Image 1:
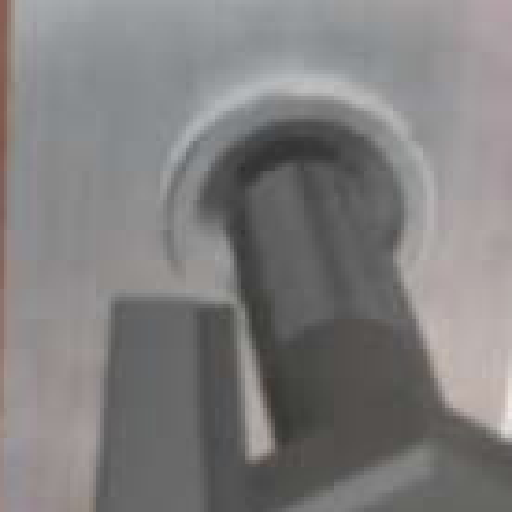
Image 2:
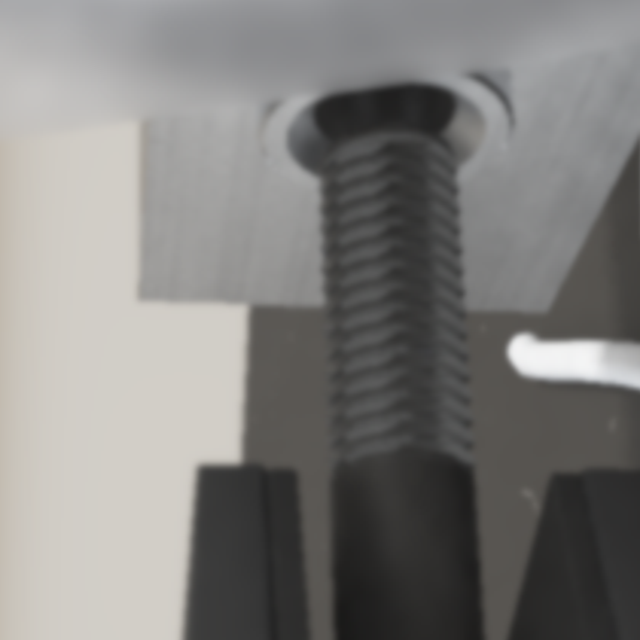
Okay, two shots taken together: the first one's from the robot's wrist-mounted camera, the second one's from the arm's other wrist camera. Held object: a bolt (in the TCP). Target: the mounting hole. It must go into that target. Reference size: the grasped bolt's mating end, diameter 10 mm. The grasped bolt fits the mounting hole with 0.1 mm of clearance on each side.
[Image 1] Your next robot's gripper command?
It's lined up and straight, so guide it straight in.
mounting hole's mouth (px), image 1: (299, 219)
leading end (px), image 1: (302, 227)
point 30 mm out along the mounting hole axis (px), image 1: (358, 423)
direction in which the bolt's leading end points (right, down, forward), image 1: [-0.03, -0.43, 0.90]
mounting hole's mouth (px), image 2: (385, 136)
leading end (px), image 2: (387, 158)
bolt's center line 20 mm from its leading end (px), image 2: (398, 416)
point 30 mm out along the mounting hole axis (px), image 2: (403, 531)
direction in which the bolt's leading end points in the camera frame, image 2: [0.00, -0.94, 0.35]
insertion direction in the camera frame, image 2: [0.00, -0.94, 0.35]
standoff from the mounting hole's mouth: 0.18 cm
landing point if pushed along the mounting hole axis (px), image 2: (386, 137)
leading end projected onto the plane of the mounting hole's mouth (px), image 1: (299, 217)
